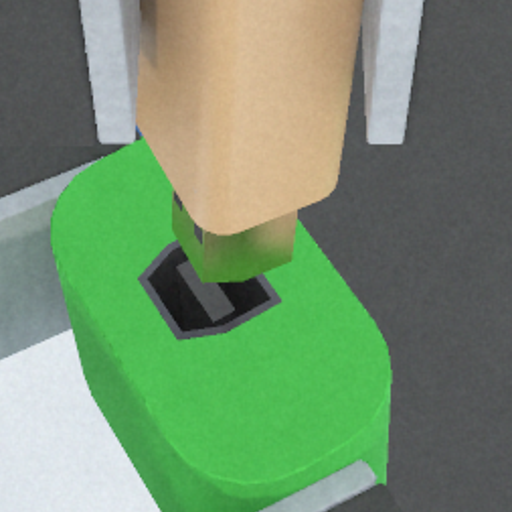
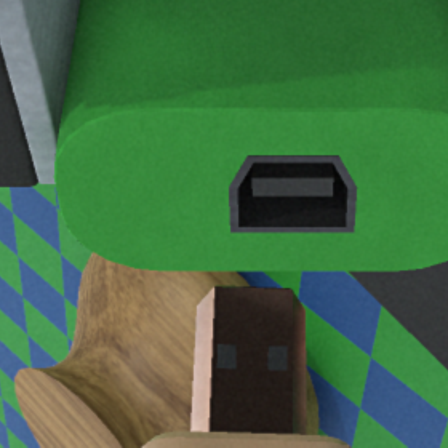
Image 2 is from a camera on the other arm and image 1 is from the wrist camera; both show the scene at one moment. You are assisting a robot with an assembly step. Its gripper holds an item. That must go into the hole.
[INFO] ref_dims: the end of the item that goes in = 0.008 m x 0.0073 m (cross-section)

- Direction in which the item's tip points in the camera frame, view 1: [-0.03, 0.67, 0.74]

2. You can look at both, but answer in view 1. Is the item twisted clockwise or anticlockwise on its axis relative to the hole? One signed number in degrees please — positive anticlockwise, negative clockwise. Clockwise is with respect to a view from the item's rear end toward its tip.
-4

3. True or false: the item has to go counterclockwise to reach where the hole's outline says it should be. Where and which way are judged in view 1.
True.
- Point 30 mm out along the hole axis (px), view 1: [178, 67]

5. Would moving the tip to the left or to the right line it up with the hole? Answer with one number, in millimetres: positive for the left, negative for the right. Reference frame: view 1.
2.3

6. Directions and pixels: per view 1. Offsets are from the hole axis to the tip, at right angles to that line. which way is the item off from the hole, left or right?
right
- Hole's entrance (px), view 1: [204, 283]

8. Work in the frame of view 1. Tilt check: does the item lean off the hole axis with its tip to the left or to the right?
Left

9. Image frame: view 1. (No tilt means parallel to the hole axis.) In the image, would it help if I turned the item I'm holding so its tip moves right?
Yes

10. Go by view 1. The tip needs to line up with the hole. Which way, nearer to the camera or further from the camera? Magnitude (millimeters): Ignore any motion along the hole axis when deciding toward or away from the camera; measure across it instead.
2.4 mm further
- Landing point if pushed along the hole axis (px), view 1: [233, 305]
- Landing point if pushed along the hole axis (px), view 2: [252, 203]
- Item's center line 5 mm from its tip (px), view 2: [249, 371]
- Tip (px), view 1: [227, 241]

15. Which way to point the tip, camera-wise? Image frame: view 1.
Away from the camera.

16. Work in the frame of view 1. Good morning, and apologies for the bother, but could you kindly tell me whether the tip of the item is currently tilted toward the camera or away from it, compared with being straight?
Toward
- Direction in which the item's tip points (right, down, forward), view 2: [0.00, -0.77, 0.63]
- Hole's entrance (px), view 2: [292, 195]
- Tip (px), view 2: [250, 309]
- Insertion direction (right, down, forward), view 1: [0.06, 0.63, 0.77]

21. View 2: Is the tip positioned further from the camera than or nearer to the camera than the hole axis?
Further

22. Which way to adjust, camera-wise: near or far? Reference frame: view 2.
Near.

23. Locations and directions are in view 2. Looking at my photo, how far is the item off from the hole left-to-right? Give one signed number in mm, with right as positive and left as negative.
-3.2 mm
